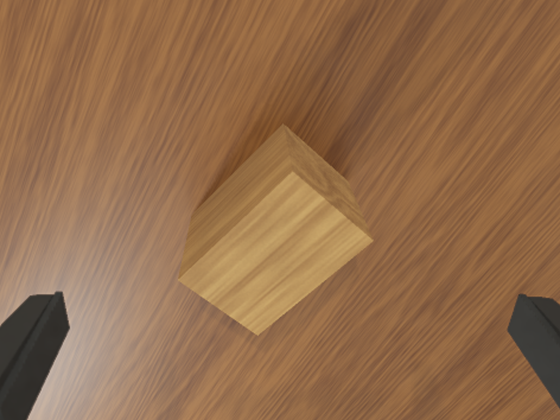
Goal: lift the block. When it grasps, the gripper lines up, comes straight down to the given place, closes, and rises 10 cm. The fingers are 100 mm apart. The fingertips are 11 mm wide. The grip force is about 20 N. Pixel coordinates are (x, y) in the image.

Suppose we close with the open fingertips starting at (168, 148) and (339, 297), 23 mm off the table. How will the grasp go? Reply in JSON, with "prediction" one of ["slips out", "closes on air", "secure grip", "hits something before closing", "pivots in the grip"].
{"prediction": "secure grip"}
